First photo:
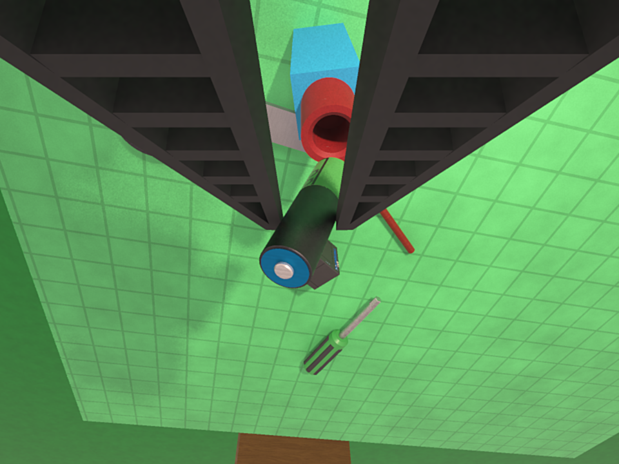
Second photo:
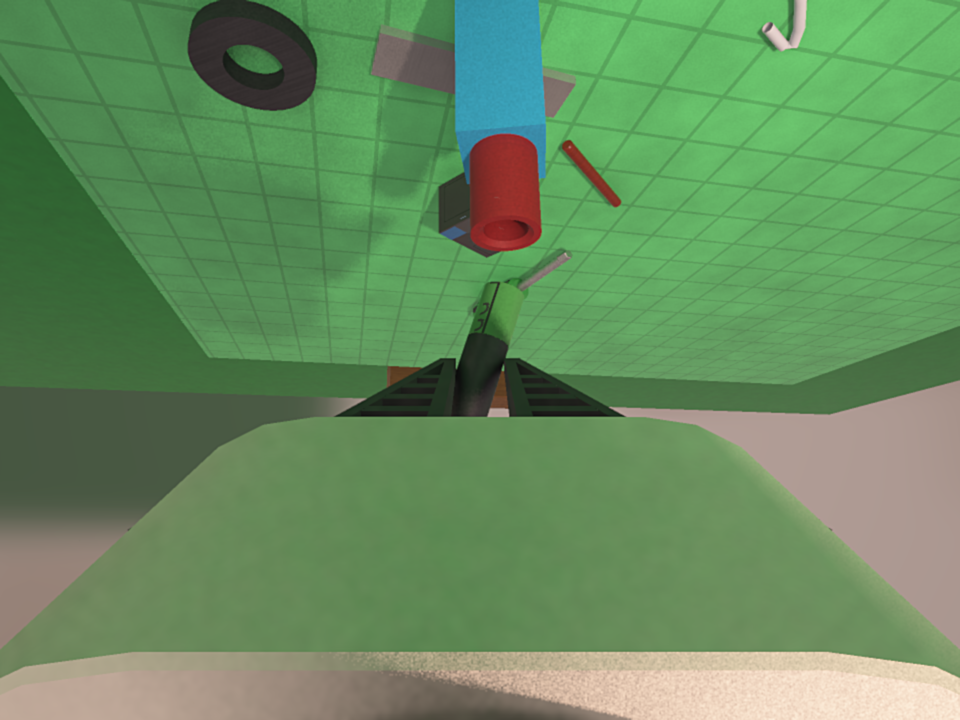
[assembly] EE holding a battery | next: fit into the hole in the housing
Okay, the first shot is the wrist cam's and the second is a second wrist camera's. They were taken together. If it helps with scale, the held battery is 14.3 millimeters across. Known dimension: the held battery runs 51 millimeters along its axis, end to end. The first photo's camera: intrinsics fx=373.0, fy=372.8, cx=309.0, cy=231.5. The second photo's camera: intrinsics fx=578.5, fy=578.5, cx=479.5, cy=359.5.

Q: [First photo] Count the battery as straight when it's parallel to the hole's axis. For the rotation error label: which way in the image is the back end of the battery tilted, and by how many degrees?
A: Left, 17°
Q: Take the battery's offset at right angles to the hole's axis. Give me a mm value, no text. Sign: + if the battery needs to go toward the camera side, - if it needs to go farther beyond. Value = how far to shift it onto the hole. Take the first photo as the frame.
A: 5.8
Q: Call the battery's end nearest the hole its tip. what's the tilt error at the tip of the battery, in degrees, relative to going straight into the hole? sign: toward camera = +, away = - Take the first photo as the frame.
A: -5°
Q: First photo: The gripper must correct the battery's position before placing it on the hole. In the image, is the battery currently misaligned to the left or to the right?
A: To the left
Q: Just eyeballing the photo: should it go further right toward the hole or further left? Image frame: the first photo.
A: It should go further right.
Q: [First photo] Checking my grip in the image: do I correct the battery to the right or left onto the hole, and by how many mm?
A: Right, 1.8 mm
